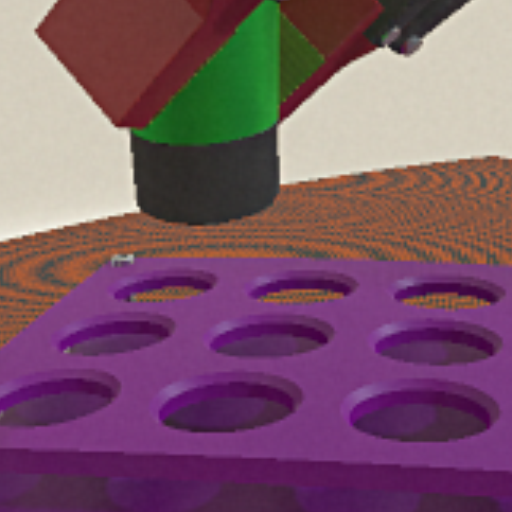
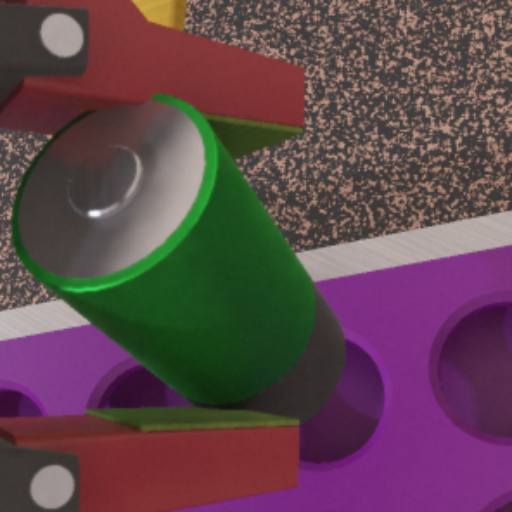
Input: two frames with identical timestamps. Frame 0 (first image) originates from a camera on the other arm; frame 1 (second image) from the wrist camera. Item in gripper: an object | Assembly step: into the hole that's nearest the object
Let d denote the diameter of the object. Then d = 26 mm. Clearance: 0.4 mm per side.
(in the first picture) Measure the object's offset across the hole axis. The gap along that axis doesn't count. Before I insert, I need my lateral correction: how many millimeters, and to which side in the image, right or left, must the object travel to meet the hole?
1.0 mm, right

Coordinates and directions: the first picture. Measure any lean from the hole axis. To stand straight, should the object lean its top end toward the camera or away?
away

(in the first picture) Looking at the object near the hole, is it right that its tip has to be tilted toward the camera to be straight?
Yes

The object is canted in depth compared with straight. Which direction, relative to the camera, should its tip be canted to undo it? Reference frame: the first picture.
Toward the camera
